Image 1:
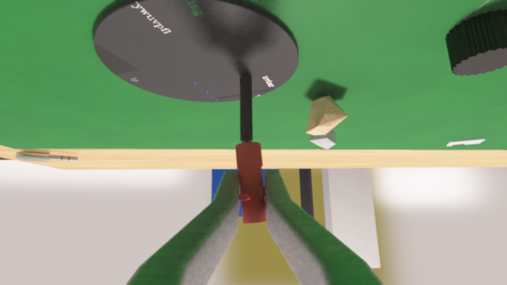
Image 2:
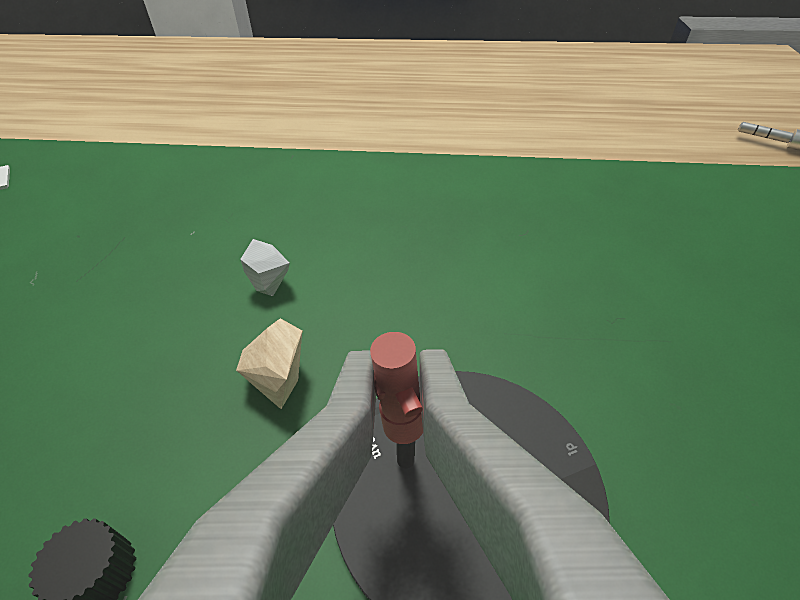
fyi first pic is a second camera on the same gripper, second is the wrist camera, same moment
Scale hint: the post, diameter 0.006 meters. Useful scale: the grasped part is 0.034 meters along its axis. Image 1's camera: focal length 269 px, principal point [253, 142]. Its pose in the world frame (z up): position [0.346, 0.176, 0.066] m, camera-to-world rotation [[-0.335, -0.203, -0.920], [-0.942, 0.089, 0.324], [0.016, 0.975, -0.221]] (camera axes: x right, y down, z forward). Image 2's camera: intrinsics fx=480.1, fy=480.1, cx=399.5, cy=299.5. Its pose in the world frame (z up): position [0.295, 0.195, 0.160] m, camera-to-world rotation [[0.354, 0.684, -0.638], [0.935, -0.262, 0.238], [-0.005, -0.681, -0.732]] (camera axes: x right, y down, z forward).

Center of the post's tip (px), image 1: [246, 142]
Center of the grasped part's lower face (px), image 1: [247, 144]
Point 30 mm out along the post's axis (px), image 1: [247, 207]
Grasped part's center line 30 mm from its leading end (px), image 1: [254, 212]
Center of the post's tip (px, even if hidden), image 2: [406, 408]
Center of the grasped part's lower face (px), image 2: [404, 425]
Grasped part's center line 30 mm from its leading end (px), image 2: [394, 359]
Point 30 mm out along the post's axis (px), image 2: [406, 344]
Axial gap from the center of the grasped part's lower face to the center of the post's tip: 2.3 mm
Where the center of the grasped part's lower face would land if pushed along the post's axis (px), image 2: [404, 429]
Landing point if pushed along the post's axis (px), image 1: [247, 139]
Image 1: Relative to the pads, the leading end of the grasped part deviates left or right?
Left
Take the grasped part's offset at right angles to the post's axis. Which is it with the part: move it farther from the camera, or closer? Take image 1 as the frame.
Move it farther from the camera, 6.5 mm.
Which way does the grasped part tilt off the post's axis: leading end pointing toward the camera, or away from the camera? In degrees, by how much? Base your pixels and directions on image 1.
Toward, 1°
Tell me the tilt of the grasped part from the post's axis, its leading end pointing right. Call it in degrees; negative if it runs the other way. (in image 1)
-4
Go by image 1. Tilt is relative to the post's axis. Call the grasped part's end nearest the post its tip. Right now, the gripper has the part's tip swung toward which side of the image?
Left
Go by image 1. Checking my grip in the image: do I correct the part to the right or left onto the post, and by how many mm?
Left, 0.6 mm
